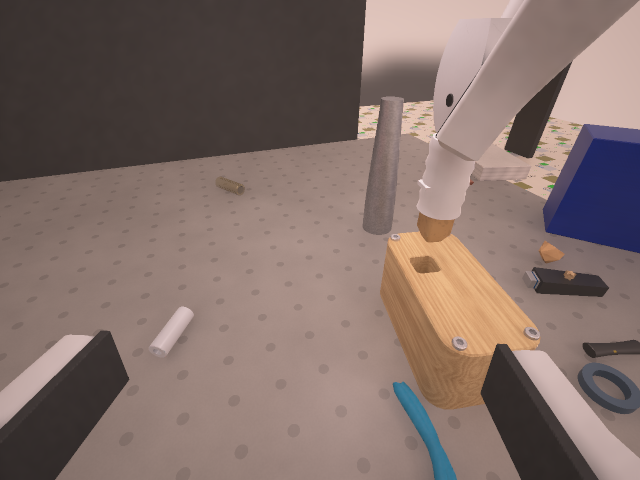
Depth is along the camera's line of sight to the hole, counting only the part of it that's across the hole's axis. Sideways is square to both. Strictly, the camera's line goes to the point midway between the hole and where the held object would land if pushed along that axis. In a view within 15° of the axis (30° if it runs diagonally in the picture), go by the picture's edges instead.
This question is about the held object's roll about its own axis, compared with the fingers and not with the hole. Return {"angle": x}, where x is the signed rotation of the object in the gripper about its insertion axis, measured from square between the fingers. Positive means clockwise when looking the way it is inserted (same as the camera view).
{"angle": -30}
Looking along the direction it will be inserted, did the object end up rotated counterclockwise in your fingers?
Yes
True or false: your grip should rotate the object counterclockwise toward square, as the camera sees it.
False
